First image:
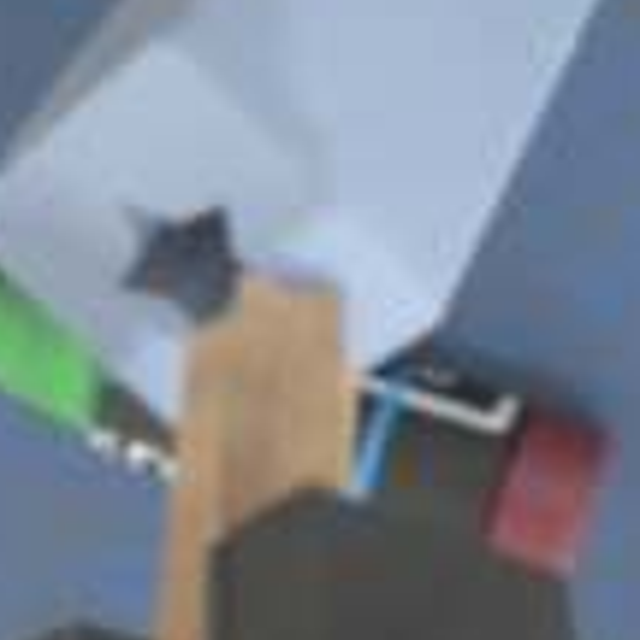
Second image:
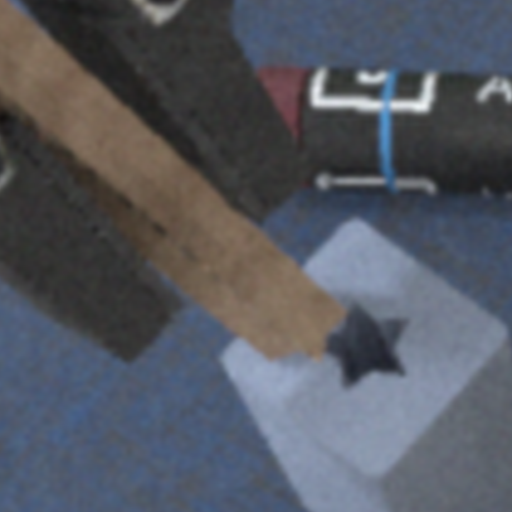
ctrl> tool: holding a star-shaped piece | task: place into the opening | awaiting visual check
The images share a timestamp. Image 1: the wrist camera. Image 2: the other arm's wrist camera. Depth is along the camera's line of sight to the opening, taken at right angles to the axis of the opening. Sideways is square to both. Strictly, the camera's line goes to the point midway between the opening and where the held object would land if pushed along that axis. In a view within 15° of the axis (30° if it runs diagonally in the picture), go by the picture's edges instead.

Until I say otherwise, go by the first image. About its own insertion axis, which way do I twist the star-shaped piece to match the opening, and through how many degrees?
Counterclockwise, through 25.3 degrees.
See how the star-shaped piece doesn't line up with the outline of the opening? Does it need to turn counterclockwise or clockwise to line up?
counterclockwise
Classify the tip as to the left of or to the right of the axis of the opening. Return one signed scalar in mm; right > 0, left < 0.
+7.3
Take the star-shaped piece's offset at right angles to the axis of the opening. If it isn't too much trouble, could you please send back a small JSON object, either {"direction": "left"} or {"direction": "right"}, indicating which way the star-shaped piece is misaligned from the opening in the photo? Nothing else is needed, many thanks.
{"direction": "right"}
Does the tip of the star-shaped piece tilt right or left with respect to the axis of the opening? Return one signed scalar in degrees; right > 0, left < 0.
-16.8
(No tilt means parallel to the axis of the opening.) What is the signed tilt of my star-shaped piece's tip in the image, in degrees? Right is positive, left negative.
-16.8°
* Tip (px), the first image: (278, 329)
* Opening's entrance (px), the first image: (190, 266)
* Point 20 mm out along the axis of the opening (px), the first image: (72, 456)
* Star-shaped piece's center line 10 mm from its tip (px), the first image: (270, 434)
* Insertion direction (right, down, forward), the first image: [0.37, -0.69, 0.63]
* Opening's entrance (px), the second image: (364, 345)
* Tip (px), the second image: (305, 327)
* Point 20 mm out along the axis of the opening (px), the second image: (334, 273)
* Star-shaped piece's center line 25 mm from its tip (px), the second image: (198, 233)
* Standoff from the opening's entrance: 1.7 mm
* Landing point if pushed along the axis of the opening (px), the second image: (308, 332)
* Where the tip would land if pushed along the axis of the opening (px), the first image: (287, 314)
